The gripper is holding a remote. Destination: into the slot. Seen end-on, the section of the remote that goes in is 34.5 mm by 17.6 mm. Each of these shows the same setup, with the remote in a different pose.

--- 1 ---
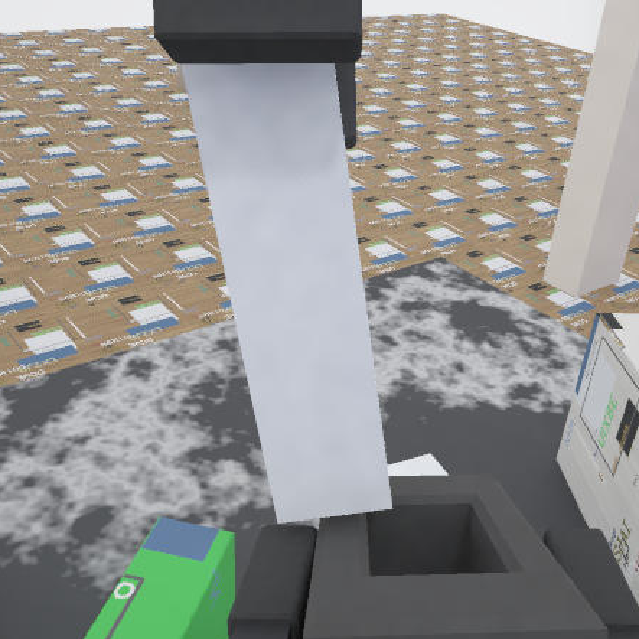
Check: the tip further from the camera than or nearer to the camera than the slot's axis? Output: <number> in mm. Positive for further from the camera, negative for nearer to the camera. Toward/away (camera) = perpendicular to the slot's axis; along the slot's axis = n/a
16
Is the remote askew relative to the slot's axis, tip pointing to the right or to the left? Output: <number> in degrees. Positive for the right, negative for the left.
5.9
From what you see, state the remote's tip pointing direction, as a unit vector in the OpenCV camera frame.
[0.12, 0.90, 0.42]
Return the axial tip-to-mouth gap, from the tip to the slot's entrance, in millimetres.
8 mm

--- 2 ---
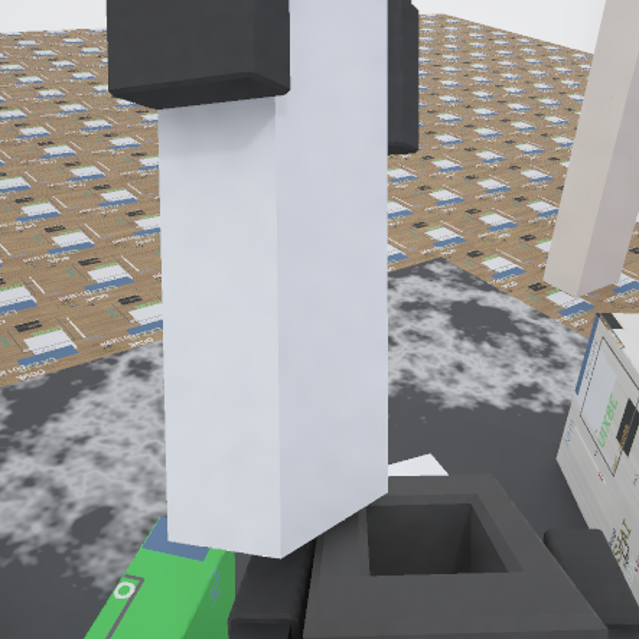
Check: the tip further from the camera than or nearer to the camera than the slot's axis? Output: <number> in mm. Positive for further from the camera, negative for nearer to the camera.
0
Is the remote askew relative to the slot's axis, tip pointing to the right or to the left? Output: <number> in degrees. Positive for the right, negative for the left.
-0.7
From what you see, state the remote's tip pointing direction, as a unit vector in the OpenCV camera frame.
[0.00, 1.00, 0.07]
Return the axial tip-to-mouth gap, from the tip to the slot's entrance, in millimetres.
3 mm

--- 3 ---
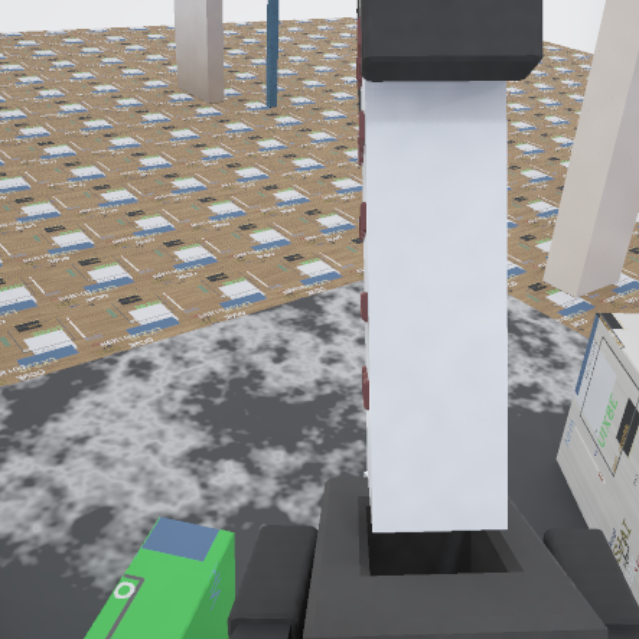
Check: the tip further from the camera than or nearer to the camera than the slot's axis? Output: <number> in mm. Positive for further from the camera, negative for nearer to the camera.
0
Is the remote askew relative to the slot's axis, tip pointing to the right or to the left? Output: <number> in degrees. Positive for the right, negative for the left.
0.0
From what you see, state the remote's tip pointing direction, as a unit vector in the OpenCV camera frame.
[0.02, 1.00, 0.07]
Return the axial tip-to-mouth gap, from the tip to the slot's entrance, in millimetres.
5 mm

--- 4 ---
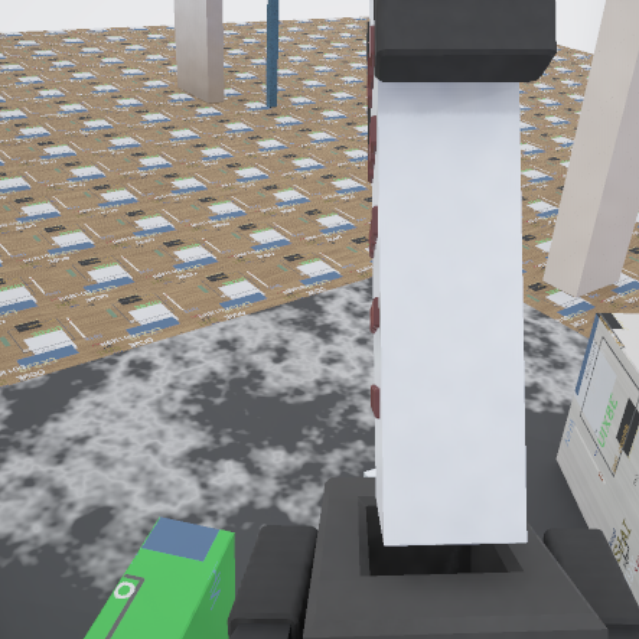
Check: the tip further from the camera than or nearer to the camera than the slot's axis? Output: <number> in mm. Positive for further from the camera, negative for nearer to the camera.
-5
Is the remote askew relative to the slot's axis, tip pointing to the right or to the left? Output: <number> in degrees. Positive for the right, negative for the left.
0.2
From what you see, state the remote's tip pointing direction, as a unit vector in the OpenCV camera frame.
[0.01, 1.00, -0.02]
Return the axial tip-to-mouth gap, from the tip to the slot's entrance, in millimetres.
3 mm

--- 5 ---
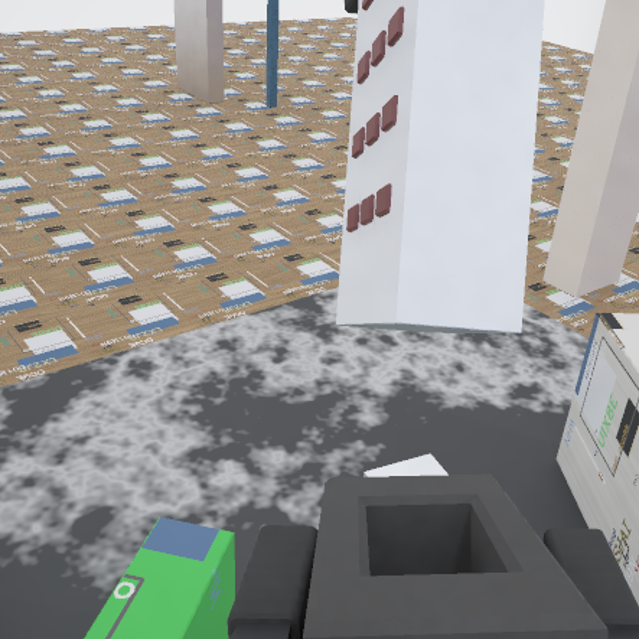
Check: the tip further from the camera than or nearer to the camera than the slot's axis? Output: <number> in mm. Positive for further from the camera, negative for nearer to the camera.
2
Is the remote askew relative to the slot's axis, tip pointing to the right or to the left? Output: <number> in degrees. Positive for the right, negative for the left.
-4.7
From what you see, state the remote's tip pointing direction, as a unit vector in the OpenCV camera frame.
[-0.07, 1.00, 0.00]
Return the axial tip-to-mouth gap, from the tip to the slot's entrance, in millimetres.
30 mm
